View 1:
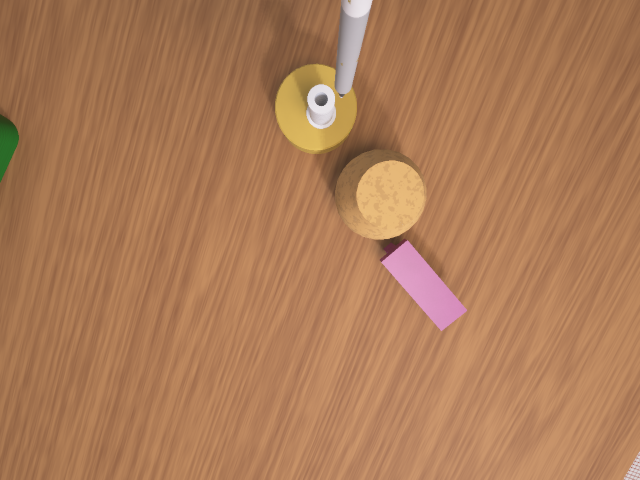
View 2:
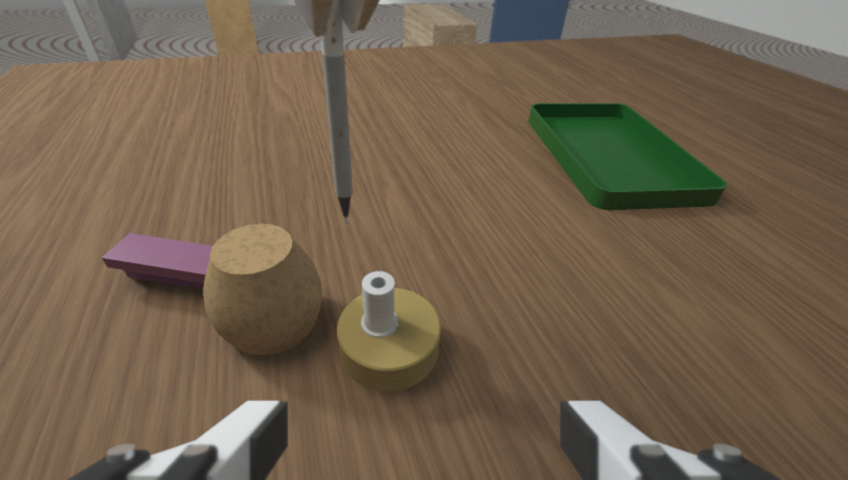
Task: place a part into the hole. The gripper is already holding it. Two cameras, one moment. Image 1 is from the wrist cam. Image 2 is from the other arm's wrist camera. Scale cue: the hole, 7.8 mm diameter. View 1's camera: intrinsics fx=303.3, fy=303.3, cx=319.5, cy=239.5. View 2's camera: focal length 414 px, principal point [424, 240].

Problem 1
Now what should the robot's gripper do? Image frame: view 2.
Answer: Shift the part 12.9 mm right and 3.7 mm to the near side. Then guide it straight in.
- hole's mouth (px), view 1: [321, 99]
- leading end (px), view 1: [341, 97]
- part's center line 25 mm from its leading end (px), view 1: [344, 76]
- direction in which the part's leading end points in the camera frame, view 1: [0.02, -0.14, 0.99]
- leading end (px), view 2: [346, 223]
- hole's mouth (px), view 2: [378, 282]
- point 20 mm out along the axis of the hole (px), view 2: [377, 252]
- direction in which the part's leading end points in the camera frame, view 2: [-0.06, 0.77, 0.63]
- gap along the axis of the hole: 34.9 mm
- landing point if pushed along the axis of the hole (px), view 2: [351, 279]
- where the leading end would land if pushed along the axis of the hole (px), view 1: [337, 116]
